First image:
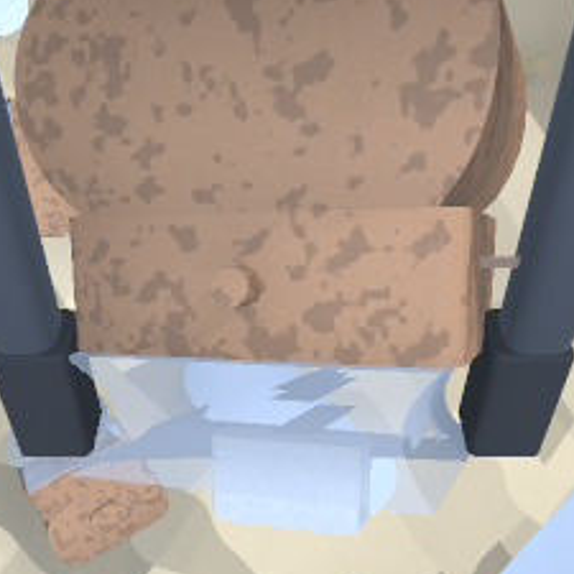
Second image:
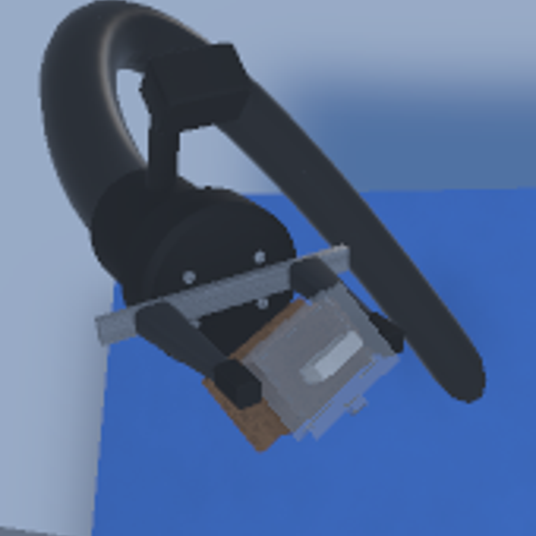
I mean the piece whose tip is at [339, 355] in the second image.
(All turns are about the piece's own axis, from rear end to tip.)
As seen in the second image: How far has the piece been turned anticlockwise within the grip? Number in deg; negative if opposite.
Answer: 21.0

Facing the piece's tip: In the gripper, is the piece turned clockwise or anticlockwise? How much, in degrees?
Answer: 21.0° anticlockwise
